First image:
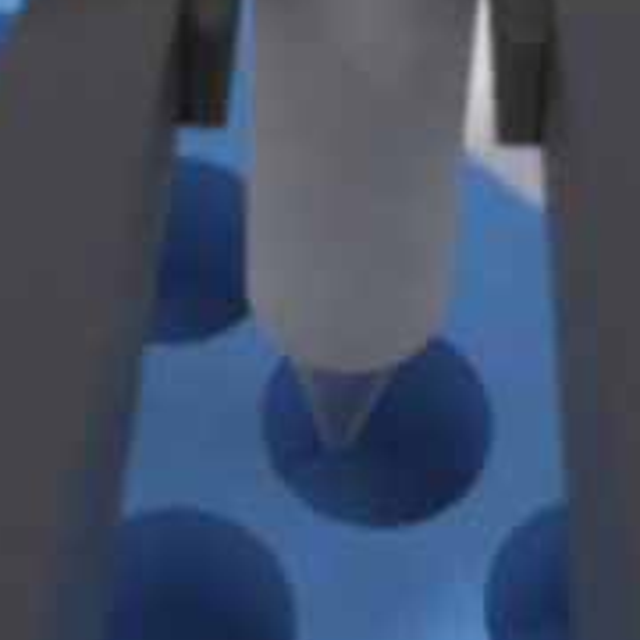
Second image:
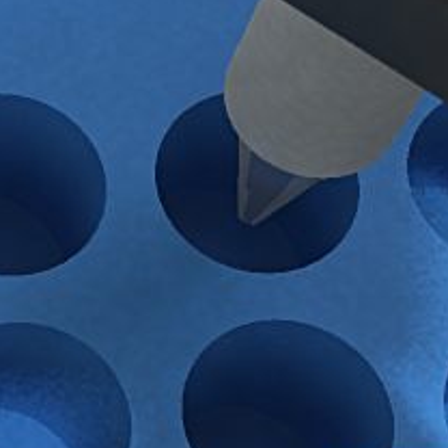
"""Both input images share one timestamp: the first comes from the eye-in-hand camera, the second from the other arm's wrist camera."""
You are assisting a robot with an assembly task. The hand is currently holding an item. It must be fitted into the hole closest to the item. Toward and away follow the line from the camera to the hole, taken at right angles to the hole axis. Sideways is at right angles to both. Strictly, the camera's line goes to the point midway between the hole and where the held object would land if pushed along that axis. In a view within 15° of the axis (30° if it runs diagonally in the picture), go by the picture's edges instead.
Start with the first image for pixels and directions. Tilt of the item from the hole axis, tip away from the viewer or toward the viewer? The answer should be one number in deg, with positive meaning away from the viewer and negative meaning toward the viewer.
0.0

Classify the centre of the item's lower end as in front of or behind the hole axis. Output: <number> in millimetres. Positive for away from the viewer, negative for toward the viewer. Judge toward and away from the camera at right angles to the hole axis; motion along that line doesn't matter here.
-2

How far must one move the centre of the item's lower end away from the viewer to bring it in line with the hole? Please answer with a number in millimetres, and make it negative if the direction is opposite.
+2

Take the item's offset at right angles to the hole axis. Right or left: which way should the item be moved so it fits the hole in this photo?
right

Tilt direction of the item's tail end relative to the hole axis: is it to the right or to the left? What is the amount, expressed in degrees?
0.0°
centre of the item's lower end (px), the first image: (339, 438)
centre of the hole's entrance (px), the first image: (377, 419)
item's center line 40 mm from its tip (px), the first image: (362, 40)
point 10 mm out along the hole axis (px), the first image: (383, 334)
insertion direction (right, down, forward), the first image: [-0.01, 0.72, 0.70]
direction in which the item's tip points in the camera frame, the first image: [-0.01, 0.72, 0.70]
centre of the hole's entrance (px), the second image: (257, 180)
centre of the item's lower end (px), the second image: (250, 213)
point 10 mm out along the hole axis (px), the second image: (291, 116)
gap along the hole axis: 0 mm
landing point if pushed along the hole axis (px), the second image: (249, 214)
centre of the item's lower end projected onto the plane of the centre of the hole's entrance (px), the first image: (339, 439)
